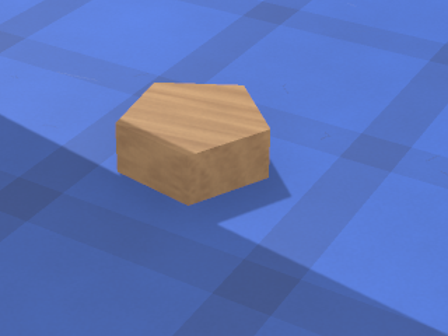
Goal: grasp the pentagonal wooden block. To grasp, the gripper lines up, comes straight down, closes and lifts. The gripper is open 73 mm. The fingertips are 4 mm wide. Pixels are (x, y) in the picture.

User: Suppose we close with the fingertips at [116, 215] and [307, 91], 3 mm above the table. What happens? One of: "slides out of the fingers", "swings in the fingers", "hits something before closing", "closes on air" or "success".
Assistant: success
